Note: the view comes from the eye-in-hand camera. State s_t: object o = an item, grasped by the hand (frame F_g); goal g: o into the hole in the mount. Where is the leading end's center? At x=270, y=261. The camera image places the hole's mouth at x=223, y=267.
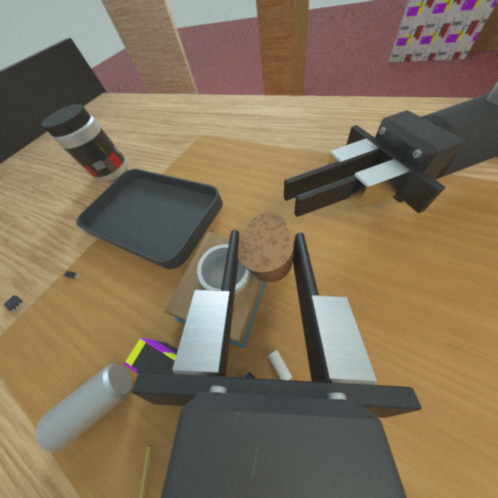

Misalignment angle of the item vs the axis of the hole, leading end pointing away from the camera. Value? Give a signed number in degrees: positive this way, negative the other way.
-2
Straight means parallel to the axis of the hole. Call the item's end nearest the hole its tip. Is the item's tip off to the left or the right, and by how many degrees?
The right, 11°
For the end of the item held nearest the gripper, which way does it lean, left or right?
left
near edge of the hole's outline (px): x=225, y=288
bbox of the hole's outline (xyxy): [201, 247, 246, 289]
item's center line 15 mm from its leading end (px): x=266, y=252
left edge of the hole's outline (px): x=201, y=271
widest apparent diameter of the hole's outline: 46 px
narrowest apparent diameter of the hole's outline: 41 px
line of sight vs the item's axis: 26°
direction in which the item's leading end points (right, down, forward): [0.25, 0.47, 0.85]
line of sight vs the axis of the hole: 25°
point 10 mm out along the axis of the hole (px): x=221, y=261
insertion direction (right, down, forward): [0.06, 0.47, 0.88]
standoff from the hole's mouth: 6.1 mm
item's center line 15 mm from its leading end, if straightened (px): x=271, y=251
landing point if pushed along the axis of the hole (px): x=270, y=265
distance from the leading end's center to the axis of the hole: 34.7 mm
